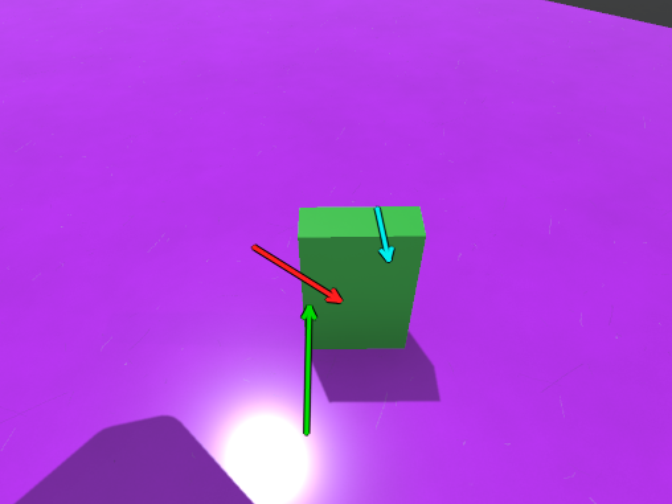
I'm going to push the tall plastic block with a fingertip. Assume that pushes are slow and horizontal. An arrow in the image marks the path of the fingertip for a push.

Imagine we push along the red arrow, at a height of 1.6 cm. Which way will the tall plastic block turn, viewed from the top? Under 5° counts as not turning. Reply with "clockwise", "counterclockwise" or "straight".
counterclockwise
